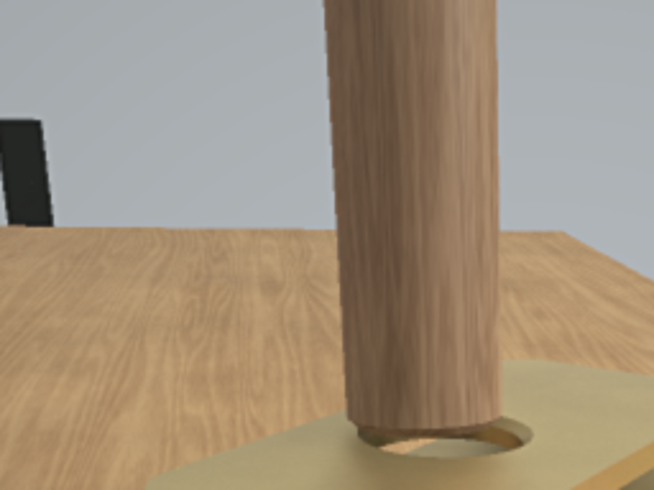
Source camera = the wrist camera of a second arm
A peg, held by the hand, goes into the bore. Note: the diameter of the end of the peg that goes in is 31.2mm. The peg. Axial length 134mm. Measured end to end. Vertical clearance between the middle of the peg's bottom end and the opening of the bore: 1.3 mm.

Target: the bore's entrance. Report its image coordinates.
[445, 432]
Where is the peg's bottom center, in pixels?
[425, 424]
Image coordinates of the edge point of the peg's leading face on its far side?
[425, 412]
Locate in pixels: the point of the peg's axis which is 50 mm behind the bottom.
[416, 160]
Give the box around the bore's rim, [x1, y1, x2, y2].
[367, 412, 523, 454]
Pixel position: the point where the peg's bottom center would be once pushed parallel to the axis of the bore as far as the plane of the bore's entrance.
[425, 430]
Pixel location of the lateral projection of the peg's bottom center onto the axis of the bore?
[445, 425]
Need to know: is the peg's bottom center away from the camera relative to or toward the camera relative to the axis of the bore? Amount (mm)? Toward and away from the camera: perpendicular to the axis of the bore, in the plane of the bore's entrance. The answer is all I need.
away, 1.2 mm
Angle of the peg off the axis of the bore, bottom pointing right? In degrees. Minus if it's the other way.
2
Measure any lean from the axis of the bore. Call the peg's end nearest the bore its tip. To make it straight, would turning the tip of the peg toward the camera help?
No
